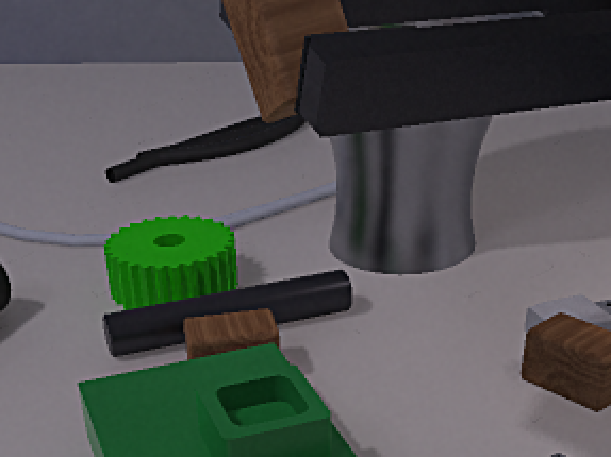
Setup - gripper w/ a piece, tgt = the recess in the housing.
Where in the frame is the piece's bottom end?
[313, 102]
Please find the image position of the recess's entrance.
[261, 399]
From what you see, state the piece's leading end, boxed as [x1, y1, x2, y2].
[265, 79, 363, 124]
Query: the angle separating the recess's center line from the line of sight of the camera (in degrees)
58
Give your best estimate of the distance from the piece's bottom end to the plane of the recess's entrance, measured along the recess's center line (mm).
65
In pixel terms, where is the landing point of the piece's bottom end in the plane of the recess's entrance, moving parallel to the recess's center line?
[316, 387]
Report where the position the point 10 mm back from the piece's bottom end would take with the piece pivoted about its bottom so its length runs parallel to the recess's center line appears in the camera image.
[312, 48]
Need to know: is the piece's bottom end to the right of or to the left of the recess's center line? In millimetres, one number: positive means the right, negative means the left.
+13
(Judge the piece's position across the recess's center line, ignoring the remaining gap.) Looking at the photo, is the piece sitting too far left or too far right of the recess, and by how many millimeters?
Too far right, 13 mm
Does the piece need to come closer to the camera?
Yes.
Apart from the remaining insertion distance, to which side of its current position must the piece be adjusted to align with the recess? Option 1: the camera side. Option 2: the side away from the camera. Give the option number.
1
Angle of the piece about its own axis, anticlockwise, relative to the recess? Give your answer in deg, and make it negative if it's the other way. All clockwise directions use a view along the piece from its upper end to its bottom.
+5
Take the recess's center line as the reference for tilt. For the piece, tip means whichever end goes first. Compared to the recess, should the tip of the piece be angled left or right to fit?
Left.
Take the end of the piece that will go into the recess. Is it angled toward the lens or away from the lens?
Toward the lens
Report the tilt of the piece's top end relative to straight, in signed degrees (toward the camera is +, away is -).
-24°
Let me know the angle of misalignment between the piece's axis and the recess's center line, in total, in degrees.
29
